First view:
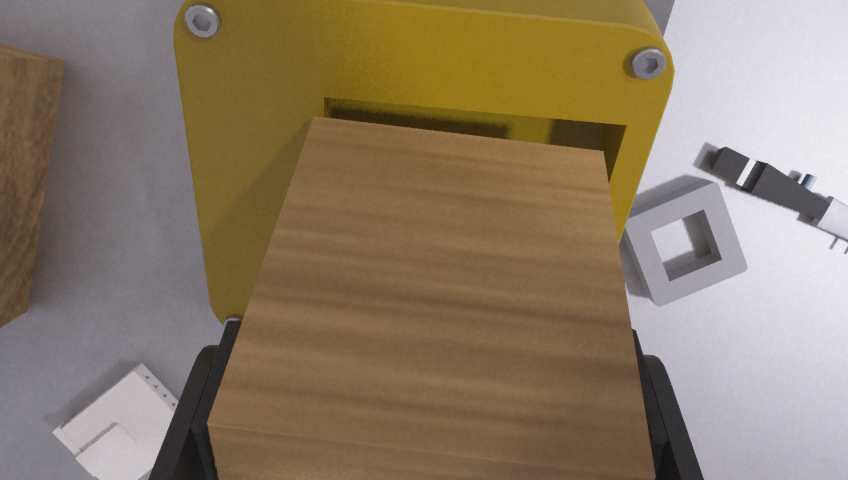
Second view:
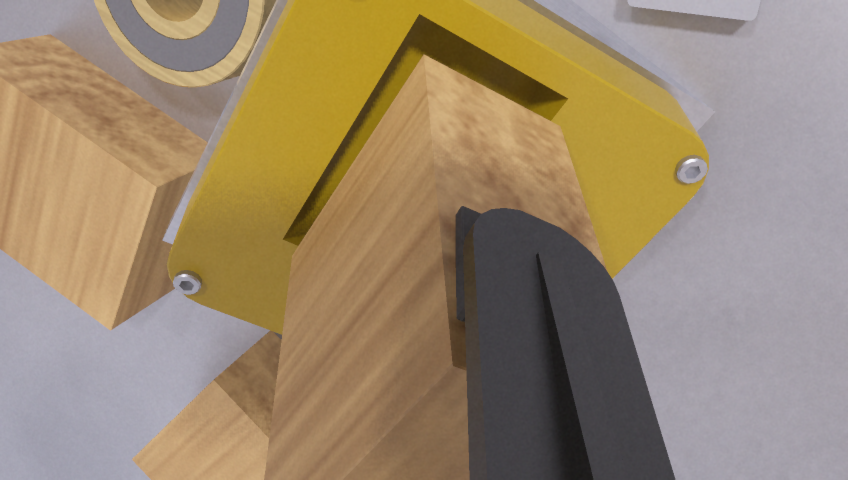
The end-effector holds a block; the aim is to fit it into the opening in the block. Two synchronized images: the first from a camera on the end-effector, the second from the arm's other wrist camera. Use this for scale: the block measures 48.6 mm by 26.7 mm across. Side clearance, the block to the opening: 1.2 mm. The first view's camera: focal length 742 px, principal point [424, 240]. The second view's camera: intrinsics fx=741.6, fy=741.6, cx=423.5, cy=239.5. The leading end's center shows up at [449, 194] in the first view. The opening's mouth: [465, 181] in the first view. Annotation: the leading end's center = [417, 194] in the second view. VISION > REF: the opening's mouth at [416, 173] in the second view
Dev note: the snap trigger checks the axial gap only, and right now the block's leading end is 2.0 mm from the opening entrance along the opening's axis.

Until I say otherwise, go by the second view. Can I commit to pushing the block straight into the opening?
Not yet. Swing the block's tail end 4° nearer to the camera, pivoting on its leading end. Shift the block 3 mm nearer to the camera. Then guide it straight in.

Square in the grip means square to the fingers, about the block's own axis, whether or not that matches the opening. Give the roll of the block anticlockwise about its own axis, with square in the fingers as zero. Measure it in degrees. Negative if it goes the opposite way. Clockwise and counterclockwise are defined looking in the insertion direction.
-5
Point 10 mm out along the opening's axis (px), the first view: [466, 216]
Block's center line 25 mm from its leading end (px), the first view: [440, 296]
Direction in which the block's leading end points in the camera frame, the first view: [0.08, -0.67, 0.73]
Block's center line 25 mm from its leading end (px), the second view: [423, 296]
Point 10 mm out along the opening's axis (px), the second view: [417, 206]
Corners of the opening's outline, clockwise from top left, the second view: [419, 13], [568, 98], [414, 294], [282, 239]
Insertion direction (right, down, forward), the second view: [-0.03, -0.62, 0.78]
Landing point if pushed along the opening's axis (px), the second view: [417, 188]
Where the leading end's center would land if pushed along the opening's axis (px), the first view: [449, 188]

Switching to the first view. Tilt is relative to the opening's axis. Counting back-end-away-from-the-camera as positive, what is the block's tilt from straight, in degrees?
2 degrees

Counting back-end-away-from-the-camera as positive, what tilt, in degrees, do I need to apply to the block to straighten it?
-2 degrees
